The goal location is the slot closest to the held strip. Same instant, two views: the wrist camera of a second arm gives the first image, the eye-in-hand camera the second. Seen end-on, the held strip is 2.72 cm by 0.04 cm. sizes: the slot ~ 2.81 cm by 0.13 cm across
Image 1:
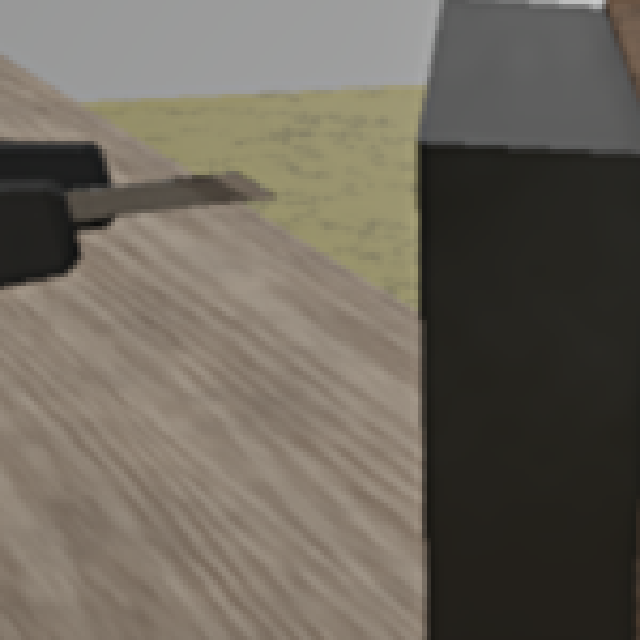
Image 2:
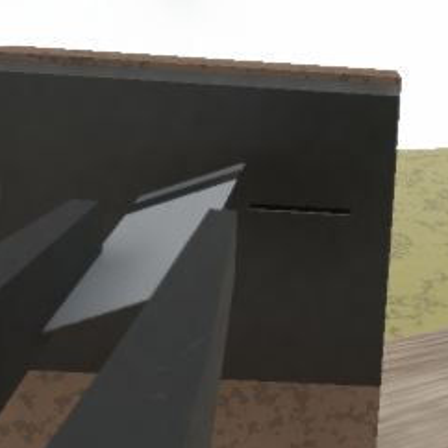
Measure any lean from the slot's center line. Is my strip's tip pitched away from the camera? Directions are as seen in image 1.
No.
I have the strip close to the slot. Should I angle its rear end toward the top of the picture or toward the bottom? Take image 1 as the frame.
Top
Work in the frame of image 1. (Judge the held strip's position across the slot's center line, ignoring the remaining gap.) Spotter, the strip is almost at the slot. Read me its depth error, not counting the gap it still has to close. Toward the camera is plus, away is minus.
-20 mm
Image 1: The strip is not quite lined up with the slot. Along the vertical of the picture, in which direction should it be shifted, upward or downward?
Downward
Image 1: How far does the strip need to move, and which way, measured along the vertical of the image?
20 mm toward the bottom
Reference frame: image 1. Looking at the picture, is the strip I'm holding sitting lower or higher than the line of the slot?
higher
